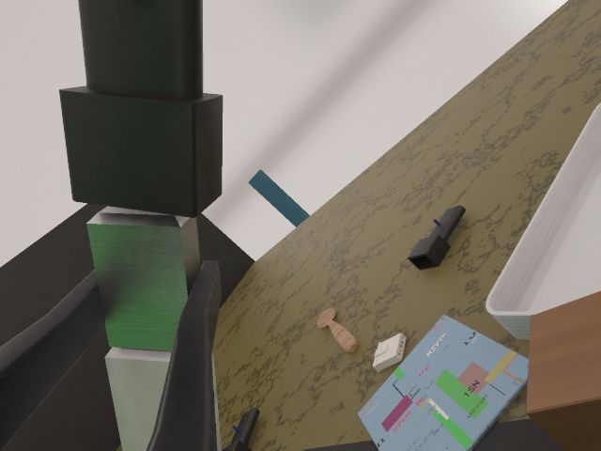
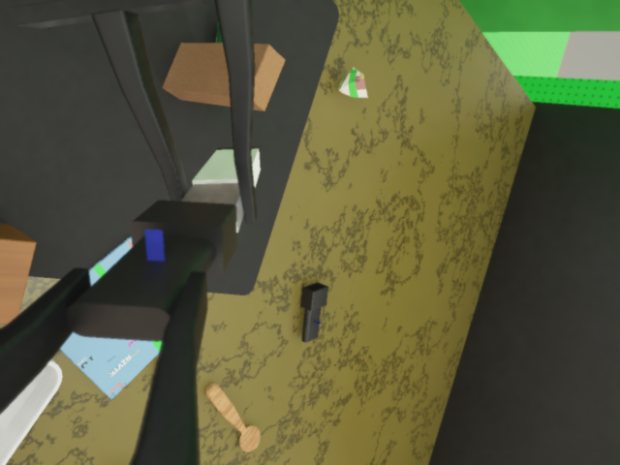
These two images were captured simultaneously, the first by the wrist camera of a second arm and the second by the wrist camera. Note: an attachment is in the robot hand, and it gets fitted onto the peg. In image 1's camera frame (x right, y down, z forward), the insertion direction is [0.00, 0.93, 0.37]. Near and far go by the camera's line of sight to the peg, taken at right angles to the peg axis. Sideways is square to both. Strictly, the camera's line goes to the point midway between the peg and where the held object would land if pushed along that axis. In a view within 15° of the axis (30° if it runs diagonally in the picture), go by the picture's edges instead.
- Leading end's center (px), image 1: (151, 197)
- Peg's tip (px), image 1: (141, 209)
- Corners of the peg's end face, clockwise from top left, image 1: (97, 212), (112, 203), (184, 205), (174, 215)
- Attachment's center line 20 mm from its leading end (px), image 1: (146, 109)
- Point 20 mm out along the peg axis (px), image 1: (130, 123)
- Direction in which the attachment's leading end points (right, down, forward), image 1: [-0.07, 0.92, 0.38]
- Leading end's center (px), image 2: (197, 224)
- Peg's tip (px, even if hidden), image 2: (206, 222)
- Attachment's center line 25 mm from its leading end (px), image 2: (176, 251)
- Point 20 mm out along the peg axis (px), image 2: (195, 242)
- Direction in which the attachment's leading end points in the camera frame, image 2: [0.04, -0.35, 0.94]
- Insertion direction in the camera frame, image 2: [-0.03, -0.35, 0.93]
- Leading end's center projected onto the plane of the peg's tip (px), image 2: (199, 222)
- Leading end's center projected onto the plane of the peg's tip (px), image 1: (152, 209)

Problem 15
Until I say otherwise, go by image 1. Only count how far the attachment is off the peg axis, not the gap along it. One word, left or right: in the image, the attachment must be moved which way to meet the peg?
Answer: left

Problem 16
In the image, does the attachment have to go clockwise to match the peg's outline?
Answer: No.

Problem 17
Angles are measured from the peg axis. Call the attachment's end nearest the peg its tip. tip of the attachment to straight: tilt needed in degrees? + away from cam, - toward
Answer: -2.2°

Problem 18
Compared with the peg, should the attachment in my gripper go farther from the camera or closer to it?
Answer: It should go farther from the camera.

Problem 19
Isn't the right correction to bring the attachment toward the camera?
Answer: No

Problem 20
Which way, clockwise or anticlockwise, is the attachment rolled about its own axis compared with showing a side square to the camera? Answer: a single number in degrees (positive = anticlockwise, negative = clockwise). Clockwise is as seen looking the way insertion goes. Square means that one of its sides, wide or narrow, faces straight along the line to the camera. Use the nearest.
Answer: -28.0
